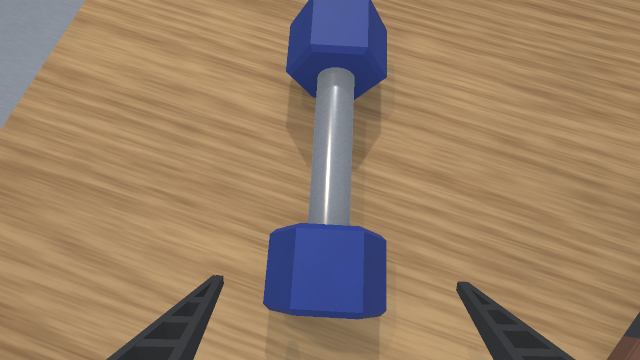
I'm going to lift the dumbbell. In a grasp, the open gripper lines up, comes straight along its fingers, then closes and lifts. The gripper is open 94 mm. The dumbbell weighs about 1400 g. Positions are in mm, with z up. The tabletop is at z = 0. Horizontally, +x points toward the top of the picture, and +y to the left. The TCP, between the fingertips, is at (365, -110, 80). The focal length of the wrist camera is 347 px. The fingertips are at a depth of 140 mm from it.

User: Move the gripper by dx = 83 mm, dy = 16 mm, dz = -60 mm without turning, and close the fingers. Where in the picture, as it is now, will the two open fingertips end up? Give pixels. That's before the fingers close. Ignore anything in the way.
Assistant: (232, 145) and (379, 149)

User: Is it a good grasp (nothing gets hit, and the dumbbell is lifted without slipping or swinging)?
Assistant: Yes.

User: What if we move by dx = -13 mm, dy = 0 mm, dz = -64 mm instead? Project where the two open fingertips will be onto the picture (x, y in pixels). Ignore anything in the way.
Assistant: (250, 304) and (415, 308)

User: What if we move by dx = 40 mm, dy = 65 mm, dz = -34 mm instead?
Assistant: (122, 201) and (301, 206)

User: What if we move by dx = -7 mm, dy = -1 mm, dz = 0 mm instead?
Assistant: (225, 297) and (462, 303)

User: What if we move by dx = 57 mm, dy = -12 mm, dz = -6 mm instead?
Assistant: (261, 152) and (462, 157)

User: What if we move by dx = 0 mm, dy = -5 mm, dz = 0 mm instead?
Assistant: (236, 280) and (469, 286)

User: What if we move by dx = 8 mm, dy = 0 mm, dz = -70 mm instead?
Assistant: (254, 267) and (410, 271)

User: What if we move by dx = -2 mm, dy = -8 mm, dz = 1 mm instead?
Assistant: (243, 284) and (478, 290)

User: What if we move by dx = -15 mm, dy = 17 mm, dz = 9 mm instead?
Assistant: (167, 323) and (424, 329)
